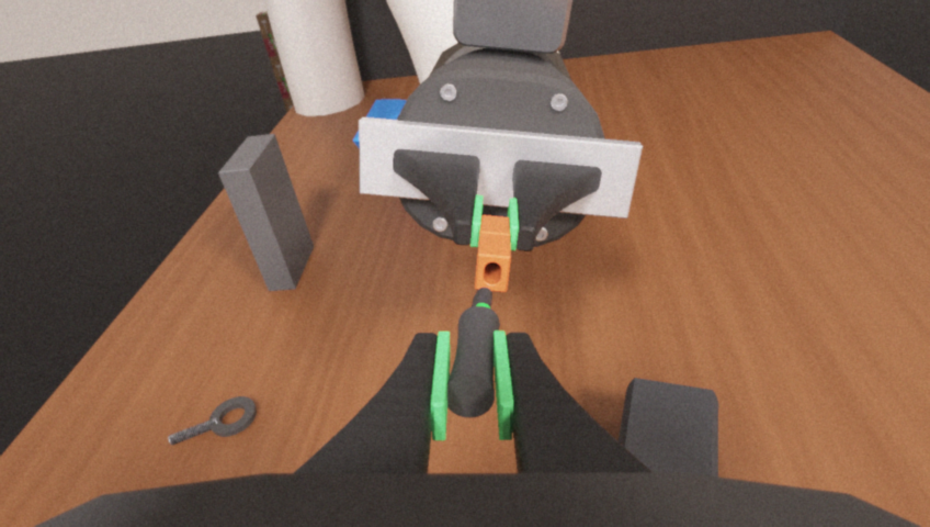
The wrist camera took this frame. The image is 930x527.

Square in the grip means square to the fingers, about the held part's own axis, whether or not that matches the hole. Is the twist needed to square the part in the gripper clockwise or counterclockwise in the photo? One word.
counterclockwise
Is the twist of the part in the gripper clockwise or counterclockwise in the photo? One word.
clockwise
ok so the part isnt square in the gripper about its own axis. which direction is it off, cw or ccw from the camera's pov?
cw
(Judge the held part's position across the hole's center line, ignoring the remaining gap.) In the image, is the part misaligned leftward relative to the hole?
Yes
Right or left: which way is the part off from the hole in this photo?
It's off to the left.
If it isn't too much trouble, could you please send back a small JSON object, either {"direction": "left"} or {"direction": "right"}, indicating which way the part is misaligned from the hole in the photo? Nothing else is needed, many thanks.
{"direction": "left"}
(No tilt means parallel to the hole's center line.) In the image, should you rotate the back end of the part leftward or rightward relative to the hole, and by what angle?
Rightward, 2°
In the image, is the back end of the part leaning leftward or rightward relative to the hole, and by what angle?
Leftward, 2°
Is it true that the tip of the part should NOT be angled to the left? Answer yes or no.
no
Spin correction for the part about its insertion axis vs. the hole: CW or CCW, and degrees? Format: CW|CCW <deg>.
CCW 22
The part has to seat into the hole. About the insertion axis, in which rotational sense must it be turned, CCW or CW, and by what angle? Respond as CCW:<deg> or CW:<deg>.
CCW:22
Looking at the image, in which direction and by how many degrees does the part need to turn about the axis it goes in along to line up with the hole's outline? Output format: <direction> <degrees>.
counterclockwise 22
